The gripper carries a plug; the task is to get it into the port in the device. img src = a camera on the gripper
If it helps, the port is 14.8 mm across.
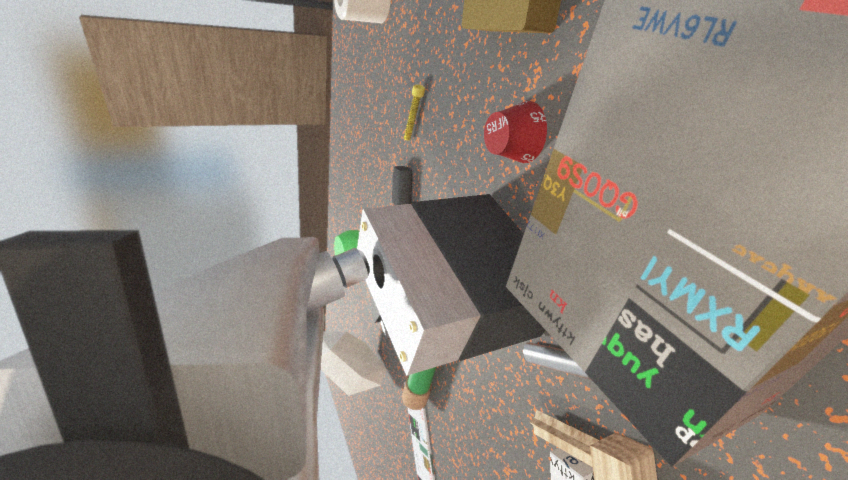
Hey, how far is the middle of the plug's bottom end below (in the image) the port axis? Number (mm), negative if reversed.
-5

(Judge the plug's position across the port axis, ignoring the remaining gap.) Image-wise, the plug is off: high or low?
High

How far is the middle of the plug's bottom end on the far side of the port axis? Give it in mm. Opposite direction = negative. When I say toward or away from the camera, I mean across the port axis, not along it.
6

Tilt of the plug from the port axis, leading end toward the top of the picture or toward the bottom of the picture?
up

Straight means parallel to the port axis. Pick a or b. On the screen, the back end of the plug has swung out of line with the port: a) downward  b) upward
a

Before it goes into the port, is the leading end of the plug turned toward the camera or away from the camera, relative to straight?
toward

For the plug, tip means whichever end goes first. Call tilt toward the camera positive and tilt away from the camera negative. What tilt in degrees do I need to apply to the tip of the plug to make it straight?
-4.0°

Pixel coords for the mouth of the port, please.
[378, 271]

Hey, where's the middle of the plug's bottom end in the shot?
[365, 261]

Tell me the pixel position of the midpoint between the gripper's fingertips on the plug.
[303, 280]

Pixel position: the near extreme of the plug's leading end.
[368, 261]

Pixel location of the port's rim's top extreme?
[375, 254]

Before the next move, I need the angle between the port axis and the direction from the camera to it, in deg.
71.3

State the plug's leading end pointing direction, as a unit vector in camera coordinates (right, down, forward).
[0.87, -0.36, 0.34]

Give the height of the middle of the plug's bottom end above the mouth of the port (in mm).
3

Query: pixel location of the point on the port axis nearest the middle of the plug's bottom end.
[371, 272]

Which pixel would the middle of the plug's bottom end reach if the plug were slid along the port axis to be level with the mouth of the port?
[372, 260]

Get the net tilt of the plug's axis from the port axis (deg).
13.1
